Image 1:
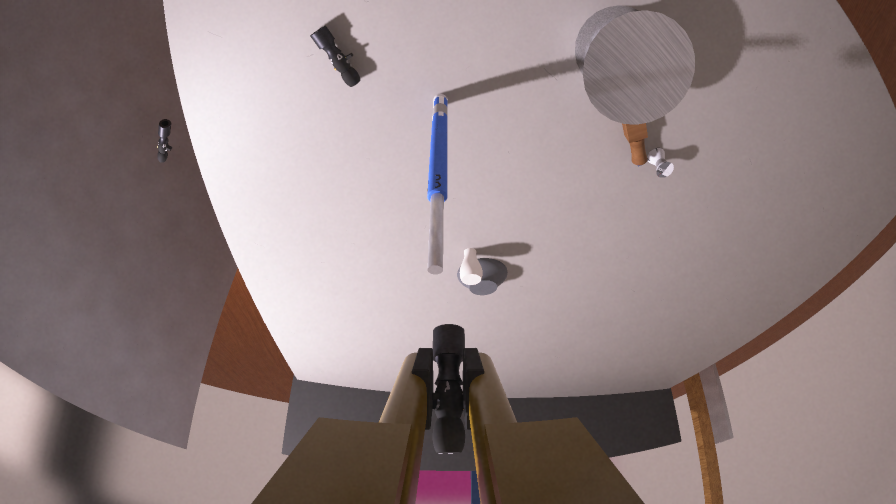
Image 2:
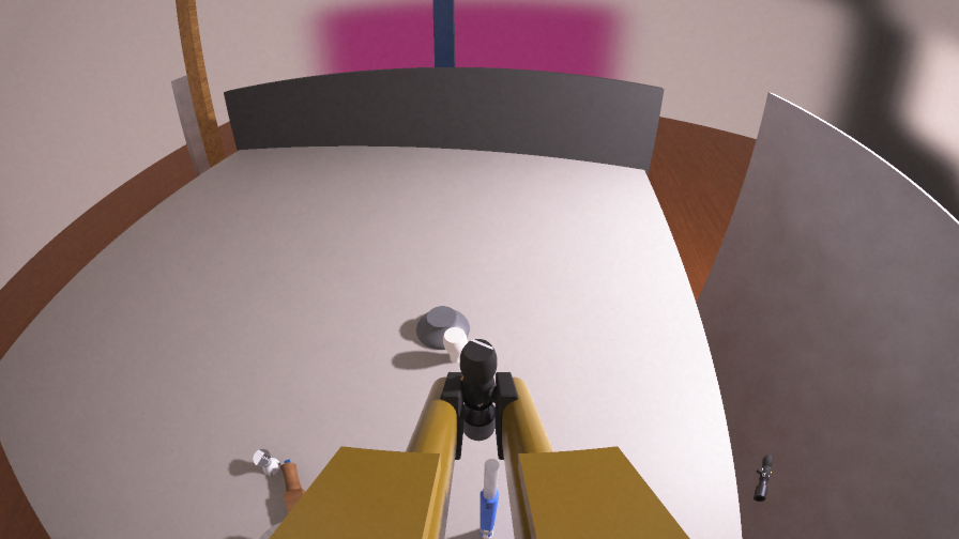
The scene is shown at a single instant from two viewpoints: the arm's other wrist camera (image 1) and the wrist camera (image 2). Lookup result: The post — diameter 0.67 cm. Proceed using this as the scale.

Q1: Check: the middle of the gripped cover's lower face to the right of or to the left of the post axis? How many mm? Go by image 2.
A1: Left, 6.0 mm

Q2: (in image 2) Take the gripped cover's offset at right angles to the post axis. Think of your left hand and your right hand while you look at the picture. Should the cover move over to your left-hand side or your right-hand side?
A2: It should move over to the right-hand side.

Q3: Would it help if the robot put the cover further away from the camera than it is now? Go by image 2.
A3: No

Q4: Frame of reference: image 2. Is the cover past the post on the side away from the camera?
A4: Yes

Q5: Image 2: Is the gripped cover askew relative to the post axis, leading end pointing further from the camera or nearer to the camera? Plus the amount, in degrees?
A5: 0°

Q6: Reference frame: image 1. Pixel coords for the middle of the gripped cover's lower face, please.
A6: (448, 330)

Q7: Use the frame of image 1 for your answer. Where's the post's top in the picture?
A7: (435, 270)

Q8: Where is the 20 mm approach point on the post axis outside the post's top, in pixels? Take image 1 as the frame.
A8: (434, 311)

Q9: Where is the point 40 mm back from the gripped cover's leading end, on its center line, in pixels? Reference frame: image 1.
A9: (448, 428)

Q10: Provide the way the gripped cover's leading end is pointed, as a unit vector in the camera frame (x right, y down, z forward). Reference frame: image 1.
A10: [0.00, -0.79, 0.62]

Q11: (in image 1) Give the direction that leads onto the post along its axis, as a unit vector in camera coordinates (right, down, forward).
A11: [0.00, -0.79, 0.62]

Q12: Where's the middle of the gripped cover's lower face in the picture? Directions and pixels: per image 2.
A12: (478, 427)

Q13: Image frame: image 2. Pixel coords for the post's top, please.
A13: (491, 465)

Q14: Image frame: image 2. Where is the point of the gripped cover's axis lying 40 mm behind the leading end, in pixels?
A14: (478, 367)

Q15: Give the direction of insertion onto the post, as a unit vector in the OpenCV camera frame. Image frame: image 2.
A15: [0.00, 0.79, 0.62]

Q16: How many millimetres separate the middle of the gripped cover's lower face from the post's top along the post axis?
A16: 25.4 mm

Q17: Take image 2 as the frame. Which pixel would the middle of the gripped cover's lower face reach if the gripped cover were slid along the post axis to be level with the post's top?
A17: (478, 452)

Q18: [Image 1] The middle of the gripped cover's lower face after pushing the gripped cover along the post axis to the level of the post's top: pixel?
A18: (448, 278)
